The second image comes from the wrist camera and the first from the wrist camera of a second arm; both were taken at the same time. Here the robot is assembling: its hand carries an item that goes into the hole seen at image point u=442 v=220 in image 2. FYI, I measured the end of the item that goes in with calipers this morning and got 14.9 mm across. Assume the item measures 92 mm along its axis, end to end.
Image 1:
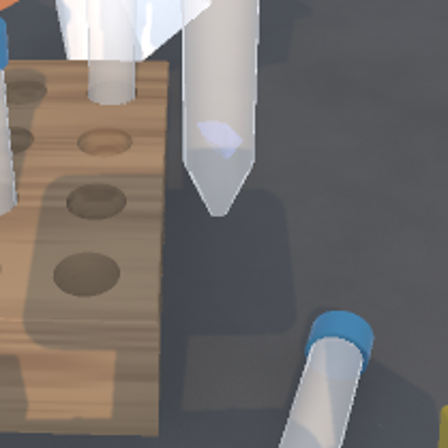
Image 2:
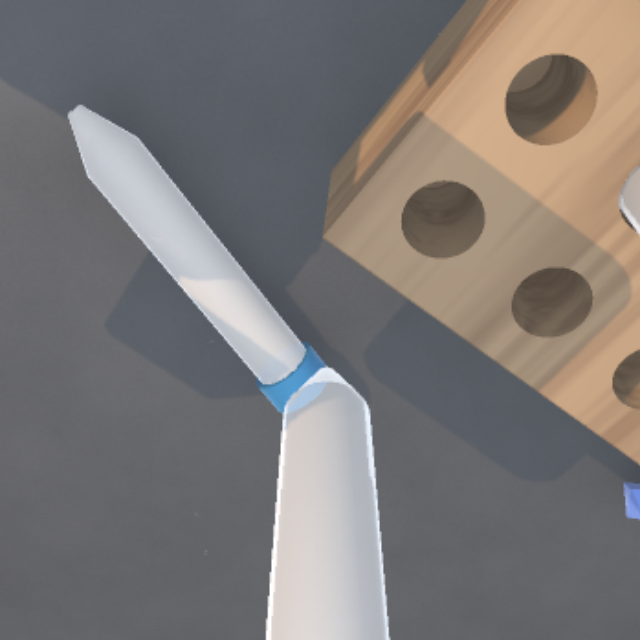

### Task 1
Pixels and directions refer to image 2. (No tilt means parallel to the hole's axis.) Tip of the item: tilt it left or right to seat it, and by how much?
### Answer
Right by 3°
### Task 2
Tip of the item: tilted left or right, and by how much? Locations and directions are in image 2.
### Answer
Left by 3°
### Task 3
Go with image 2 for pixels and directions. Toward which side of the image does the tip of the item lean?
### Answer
Left
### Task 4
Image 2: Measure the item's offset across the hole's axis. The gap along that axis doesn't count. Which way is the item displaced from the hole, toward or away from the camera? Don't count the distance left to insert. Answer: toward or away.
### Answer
away
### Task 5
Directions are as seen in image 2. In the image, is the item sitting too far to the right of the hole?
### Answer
No
